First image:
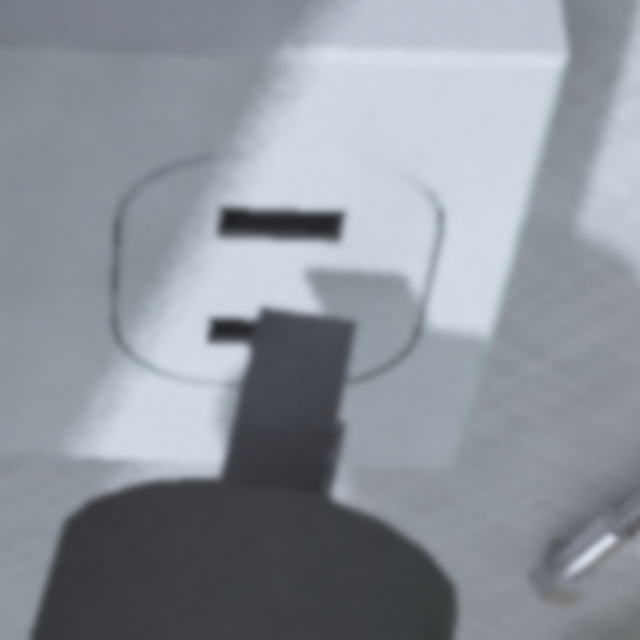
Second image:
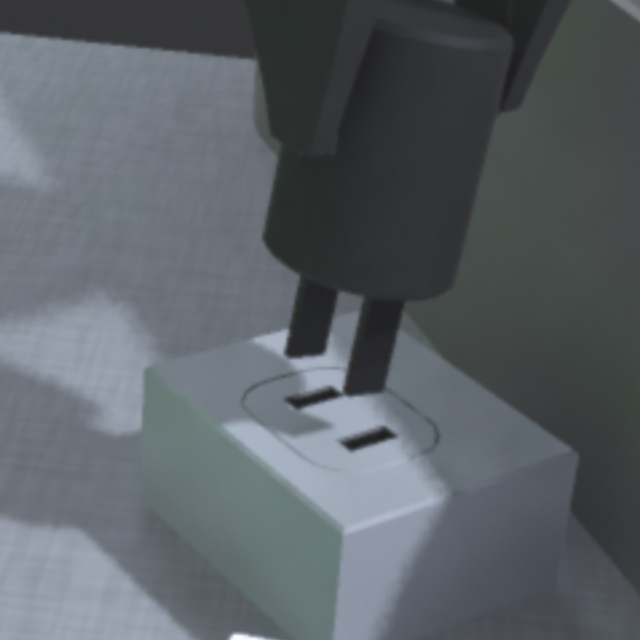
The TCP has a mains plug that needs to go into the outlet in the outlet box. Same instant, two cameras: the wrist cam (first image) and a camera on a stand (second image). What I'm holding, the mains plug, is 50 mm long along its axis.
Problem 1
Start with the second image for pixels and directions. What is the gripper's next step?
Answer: Tilt the mains plug's tail end 7° to the left and 8° nearer to the camera, pivoting on its tip. Twist it 3° clockwise, as seen from its tail end. Move the mains plug 1.6 mm to the right and 1.4 mm further from the camera. Then slide it straight in.
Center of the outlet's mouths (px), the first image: [273, 280]
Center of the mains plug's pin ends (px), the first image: [305, 368]
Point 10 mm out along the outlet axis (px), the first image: [273, 401]
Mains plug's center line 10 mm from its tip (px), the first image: [277, 495]
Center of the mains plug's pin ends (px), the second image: [332, 375]
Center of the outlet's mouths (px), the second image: [340, 417]
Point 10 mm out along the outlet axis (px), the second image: [346, 354]
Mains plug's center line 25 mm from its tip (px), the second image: [371, 200]
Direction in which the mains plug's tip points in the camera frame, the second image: [-0.22, 0.88, 0.43]
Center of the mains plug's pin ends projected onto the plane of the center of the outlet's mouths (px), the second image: [328, 421]
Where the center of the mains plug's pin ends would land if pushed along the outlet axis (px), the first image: [303, 280]
